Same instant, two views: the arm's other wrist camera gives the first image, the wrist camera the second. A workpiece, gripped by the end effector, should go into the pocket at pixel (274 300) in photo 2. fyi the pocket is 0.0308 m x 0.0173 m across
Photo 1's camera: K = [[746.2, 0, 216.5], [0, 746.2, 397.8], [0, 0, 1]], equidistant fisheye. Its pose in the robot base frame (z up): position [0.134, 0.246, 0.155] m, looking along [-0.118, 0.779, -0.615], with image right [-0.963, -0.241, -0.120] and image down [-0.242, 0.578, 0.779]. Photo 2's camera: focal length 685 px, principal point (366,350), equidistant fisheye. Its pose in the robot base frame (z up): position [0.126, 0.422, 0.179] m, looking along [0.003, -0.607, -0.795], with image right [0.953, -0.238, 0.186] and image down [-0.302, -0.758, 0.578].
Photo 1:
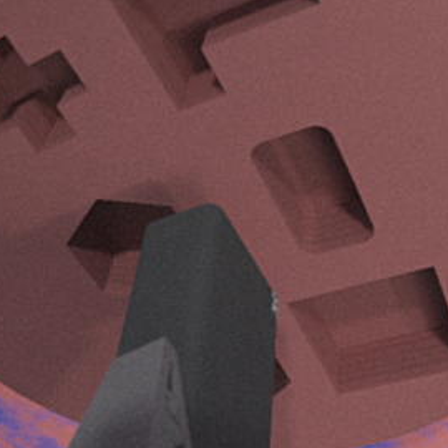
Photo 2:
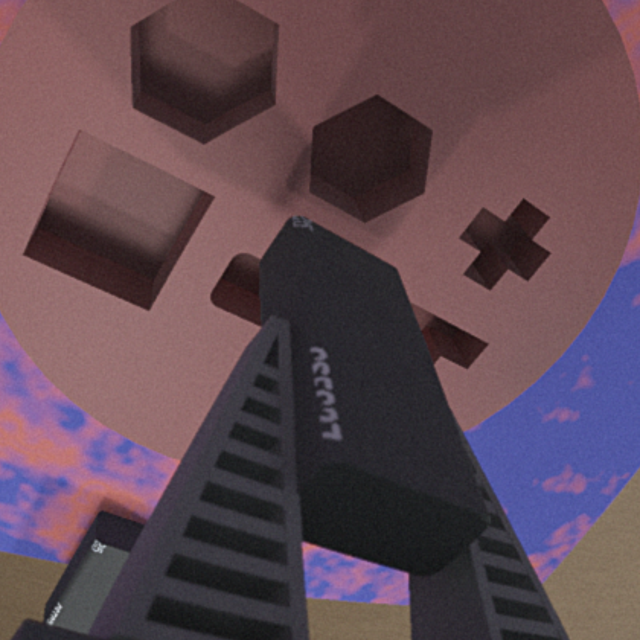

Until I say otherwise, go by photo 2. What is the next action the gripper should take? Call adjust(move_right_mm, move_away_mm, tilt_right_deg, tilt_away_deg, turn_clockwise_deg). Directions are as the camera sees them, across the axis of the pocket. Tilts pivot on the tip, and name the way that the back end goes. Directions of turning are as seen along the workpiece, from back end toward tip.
adjust(-14.6, 14.5, 2, 0, 0)
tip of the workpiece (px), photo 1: (214,266)
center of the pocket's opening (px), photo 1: (315,194)
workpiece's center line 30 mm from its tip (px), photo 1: (198,385)
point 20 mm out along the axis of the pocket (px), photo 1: (312,256)
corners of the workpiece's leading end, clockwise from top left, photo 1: (139,225), (216,198), (282,305), (211,325)
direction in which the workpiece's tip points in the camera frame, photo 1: [0.09, -0.79, 0.60]
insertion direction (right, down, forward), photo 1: [0.12, -0.78, 0.62]
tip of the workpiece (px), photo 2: (330,269)
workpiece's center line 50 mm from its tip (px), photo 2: (361,416)
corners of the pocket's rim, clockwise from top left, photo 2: (238,248), (342,299), (306,347), (205,301)
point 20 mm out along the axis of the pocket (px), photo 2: (280,345)
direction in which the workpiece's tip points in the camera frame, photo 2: [-0.15, -0.58, 0.80]
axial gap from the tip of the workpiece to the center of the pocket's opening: 15.8 mm
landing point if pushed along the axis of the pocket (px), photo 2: (321,238)
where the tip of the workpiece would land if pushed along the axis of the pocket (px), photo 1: (223,218)
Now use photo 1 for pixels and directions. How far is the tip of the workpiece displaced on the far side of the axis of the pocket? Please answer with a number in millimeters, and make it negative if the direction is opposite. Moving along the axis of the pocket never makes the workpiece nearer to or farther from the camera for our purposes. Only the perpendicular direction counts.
9.2
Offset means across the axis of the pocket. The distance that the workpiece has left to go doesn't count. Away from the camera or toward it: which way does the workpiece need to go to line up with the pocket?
toward
